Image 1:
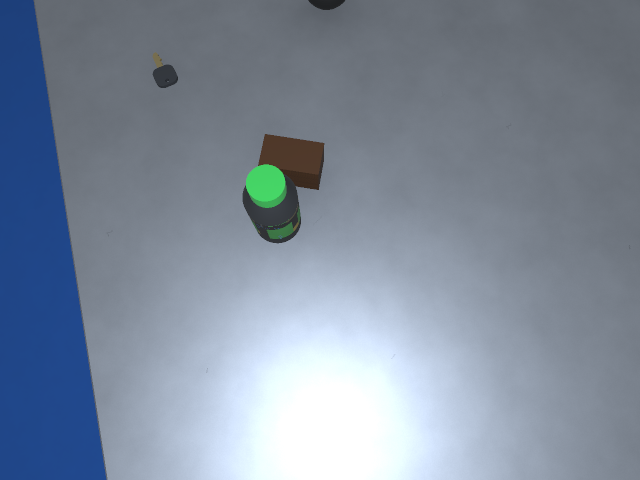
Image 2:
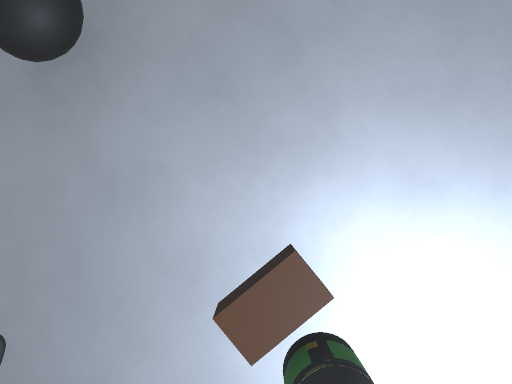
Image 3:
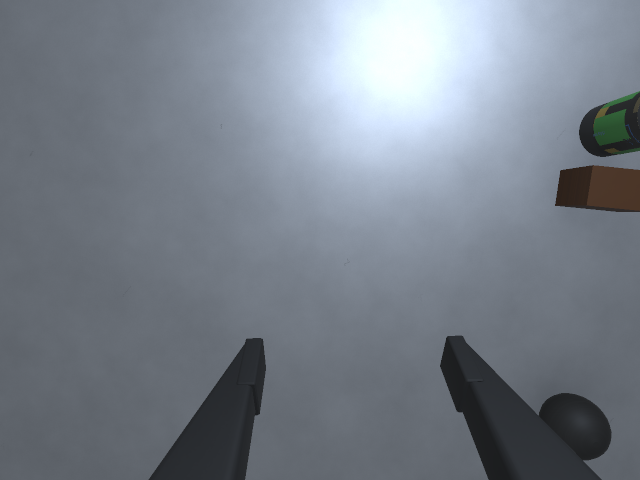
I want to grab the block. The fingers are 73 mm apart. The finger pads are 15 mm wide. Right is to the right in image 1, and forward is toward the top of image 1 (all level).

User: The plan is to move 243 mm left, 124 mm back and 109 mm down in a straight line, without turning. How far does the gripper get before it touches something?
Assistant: About 219 mm
